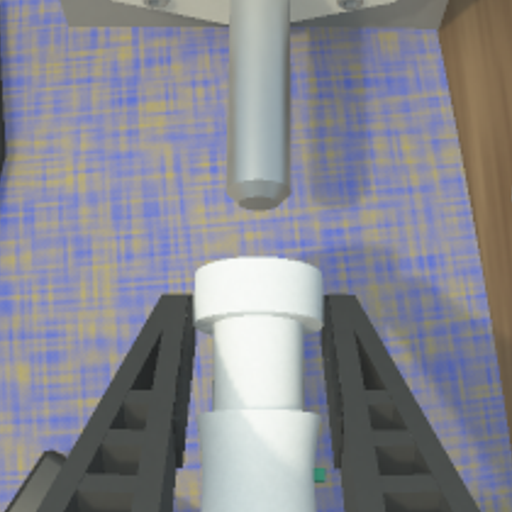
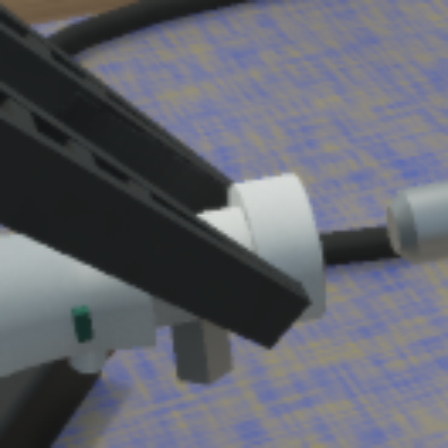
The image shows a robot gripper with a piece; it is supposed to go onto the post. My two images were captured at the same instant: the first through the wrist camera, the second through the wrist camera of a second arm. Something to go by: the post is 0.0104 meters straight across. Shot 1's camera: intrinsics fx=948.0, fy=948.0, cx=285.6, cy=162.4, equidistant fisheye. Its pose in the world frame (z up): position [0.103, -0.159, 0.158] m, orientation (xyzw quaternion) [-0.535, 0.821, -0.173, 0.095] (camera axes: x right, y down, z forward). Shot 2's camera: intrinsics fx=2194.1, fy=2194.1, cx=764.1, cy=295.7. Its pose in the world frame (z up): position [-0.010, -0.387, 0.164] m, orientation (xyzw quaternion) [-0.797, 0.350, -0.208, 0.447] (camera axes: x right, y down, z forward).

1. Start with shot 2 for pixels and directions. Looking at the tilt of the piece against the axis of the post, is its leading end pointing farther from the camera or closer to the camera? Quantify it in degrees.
0°
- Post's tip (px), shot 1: [258, 203]
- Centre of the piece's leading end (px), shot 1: [258, 274]
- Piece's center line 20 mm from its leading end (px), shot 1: [258, 404]
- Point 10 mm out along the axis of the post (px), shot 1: [258, 264]
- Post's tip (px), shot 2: [392, 229]
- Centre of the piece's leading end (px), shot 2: [307, 246]
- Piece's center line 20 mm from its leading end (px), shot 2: [154, 275]
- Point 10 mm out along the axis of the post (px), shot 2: [319, 243]
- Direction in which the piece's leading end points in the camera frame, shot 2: [0.91, -0.20, 0.36]
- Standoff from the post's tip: 12 mm
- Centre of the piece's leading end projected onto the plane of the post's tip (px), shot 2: [392, 229]
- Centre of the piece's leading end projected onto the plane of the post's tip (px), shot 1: [258, 203]
